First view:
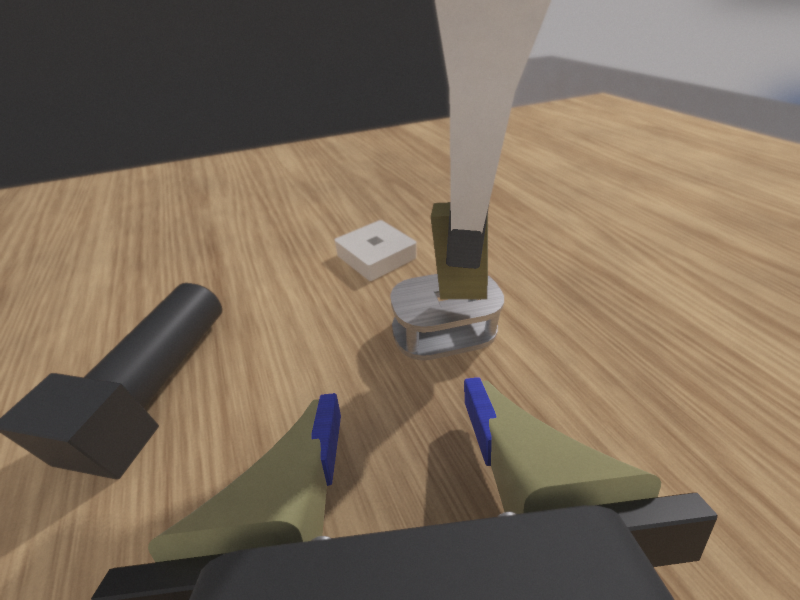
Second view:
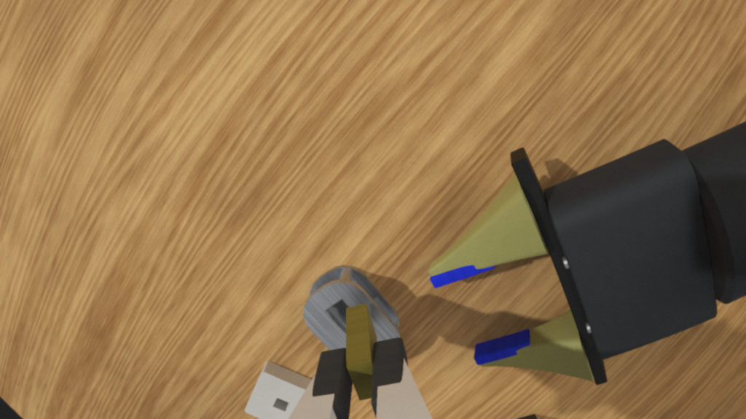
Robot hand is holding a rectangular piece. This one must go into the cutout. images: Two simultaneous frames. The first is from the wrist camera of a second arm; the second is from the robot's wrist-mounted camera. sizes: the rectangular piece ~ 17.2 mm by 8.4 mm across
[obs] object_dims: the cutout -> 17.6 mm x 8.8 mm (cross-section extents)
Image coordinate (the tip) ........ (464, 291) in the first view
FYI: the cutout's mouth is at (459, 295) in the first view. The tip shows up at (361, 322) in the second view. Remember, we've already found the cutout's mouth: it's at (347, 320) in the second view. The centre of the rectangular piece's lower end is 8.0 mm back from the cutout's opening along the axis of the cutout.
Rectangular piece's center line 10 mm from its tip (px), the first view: (463, 270)
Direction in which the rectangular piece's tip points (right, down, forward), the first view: [0.14, 0.71, 0.69]
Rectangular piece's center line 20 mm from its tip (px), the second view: (363, 354)
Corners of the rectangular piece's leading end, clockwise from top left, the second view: (345, 307), (366, 303), (376, 336), (356, 340)
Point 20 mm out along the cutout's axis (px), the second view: (343, 344)
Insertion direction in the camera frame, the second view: [0.02, -0.24, 0.97]
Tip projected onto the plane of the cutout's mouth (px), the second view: (362, 313)
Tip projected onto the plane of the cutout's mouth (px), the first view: (462, 307)
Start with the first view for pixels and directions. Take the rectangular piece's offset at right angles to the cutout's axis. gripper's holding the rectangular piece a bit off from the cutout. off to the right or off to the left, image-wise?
to the right
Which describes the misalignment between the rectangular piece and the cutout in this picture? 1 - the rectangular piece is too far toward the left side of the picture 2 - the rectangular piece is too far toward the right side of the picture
2
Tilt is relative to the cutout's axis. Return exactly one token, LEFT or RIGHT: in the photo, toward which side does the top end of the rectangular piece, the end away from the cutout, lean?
LEFT
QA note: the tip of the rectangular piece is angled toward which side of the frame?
Right
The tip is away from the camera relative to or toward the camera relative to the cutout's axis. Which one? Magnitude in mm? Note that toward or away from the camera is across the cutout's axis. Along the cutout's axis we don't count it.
7.1 mm toward
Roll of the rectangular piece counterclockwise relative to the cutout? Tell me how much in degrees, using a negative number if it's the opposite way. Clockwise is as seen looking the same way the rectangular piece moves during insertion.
-25
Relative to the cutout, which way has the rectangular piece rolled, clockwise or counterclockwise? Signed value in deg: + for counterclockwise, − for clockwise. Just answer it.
-25
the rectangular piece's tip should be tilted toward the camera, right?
yes
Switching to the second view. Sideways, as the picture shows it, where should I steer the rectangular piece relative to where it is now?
Further left
